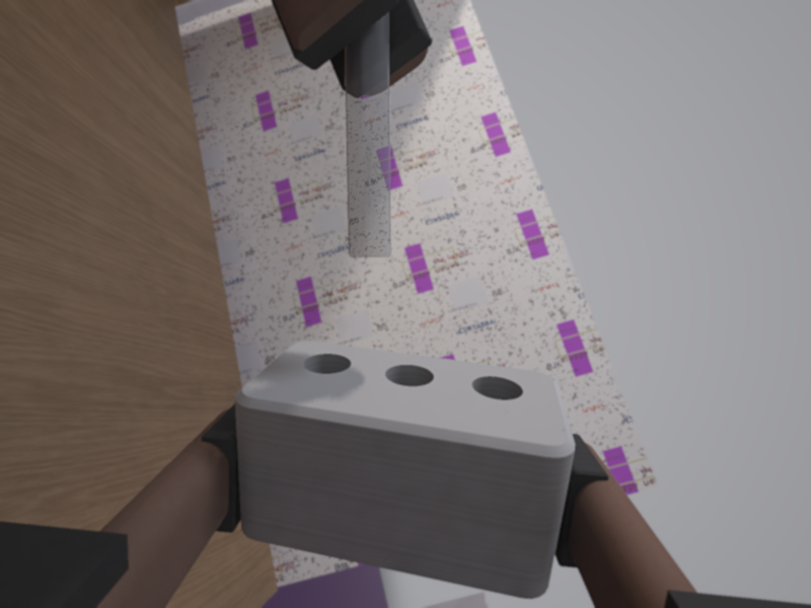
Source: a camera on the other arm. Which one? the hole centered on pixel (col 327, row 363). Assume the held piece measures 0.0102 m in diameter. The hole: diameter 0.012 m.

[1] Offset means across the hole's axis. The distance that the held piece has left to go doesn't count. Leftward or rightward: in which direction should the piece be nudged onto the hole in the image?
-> Leftward

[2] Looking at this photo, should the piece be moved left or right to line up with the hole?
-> It should be moved left.

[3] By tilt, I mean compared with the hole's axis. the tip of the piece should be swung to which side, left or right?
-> left

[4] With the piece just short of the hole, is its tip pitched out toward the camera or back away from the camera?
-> Out toward the camera

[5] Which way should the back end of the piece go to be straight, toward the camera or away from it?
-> Toward the camera, by 11°.

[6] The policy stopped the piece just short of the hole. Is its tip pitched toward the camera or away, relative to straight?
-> Its tip is pitched toward the camera.
